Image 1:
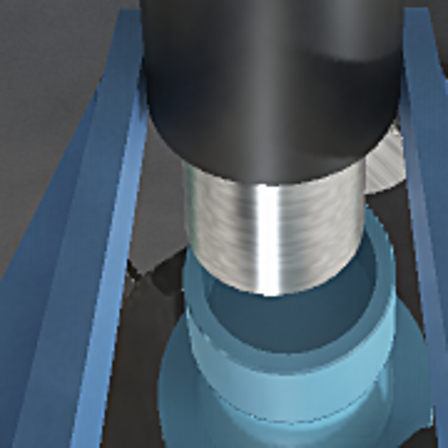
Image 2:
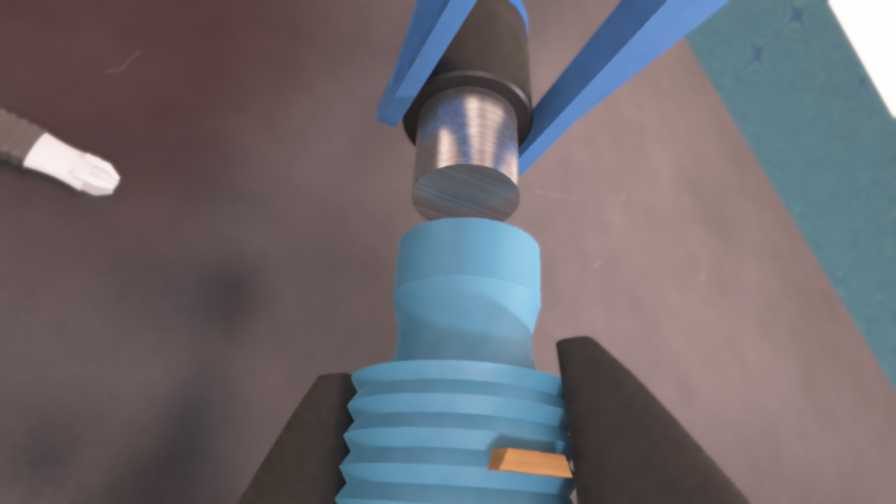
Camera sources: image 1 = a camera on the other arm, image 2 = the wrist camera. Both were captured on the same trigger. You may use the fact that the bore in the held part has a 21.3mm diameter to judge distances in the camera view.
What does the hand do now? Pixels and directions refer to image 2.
Swing the held part's tail end 6° nearer to the camera, pivoting on its leading end. Shift the held part 0.8 mm to the left and 1.9 mm nearer to the camera. Then slide it straight on.
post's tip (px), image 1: [275, 216]
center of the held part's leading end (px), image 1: [289, 267]
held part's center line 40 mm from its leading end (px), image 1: [298, 436]
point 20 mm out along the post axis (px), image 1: [276, 330]
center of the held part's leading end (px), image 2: [468, 250]
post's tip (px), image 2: [465, 199]
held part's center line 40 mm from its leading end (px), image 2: [457, 485]
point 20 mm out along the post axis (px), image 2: [463, 292]
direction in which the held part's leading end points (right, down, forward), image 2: [0.06, -0.90, 0.43]
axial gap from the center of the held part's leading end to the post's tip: 10.3 mm
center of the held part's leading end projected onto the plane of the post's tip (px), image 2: [469, 205]
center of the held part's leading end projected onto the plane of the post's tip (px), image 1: [289, 207]
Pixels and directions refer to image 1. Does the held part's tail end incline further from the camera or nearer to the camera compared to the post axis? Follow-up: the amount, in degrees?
further, 6°
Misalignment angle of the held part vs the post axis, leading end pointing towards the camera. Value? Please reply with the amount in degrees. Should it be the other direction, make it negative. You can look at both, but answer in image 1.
6
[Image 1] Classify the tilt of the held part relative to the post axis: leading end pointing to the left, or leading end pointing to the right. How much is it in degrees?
left, 2°
